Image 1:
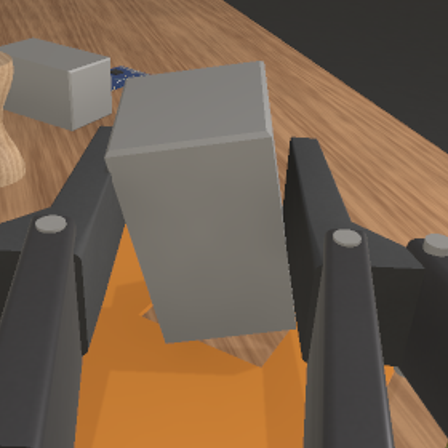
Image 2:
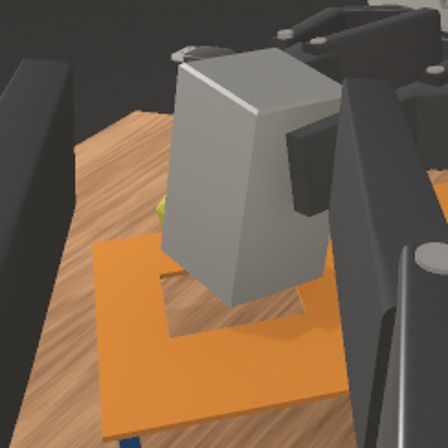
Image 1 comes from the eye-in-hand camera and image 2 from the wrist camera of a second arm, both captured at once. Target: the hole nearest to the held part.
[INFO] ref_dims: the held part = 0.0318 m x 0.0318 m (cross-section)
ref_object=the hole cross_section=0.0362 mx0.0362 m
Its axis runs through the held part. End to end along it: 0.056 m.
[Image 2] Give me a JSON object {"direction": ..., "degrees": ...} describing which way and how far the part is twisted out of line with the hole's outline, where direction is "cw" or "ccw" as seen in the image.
{"direction": "ccw", "degrees": 29.7}
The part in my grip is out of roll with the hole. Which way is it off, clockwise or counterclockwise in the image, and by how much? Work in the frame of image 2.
Counterclockwise, by 29.7°.
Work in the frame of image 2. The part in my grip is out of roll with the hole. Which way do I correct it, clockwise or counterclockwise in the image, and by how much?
Clockwise, by 29.7°.
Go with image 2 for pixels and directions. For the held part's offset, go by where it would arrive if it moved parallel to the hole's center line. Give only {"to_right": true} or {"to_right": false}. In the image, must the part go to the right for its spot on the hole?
{"to_right": false}
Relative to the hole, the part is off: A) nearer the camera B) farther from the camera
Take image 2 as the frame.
B
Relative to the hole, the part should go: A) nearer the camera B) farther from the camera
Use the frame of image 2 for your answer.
A
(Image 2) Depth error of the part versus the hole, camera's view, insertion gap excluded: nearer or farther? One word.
farther
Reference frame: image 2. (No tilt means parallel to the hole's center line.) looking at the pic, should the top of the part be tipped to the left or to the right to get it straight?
left
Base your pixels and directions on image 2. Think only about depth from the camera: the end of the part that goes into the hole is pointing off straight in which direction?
Away from the camera
